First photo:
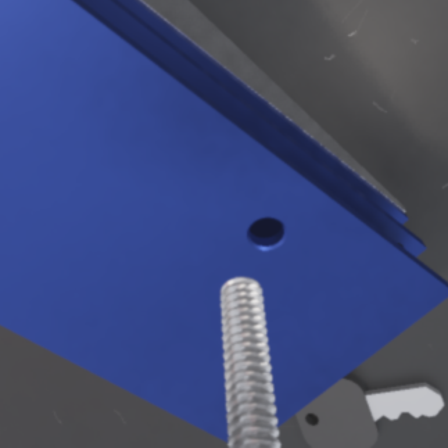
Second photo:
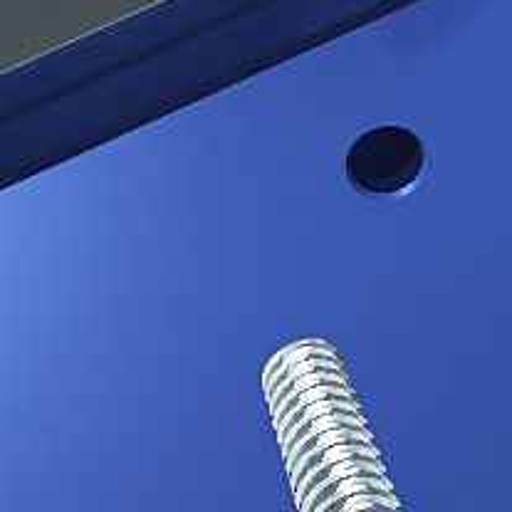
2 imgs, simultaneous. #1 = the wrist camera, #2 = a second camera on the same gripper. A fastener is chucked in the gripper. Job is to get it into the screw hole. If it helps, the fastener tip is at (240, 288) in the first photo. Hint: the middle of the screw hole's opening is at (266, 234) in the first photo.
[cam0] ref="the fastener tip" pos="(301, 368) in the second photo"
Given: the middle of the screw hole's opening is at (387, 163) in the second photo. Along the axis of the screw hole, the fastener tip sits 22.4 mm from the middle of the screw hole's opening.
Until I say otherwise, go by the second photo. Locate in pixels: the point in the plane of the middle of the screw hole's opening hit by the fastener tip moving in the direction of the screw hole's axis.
(285, 194)
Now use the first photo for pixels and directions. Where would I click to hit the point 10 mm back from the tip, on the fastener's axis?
(246, 355)
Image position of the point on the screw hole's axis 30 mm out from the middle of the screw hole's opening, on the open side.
(289, 369)
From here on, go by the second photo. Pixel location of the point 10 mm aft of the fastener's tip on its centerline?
(340, 485)
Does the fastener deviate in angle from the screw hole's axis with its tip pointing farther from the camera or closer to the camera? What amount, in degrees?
6° closer
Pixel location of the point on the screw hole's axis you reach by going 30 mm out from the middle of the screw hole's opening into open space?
(454, 406)
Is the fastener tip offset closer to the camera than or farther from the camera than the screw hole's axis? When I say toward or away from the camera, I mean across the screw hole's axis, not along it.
farther
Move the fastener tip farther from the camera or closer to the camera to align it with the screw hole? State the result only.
closer
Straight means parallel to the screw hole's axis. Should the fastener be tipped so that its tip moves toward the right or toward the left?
Its tip should move toward the right.
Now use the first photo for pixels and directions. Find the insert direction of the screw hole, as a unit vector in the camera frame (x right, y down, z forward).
[-0.03, -0.41, 0.91]
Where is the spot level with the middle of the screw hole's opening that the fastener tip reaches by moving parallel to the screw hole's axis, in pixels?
(234, 202)
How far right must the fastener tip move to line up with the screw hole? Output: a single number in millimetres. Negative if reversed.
5.4
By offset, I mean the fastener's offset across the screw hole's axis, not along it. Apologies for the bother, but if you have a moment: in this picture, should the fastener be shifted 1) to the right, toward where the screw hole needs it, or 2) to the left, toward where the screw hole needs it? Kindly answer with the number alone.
1
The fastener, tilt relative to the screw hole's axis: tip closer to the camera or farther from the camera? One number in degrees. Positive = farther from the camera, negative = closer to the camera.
-11
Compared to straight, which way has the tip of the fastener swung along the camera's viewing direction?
Toward the camera
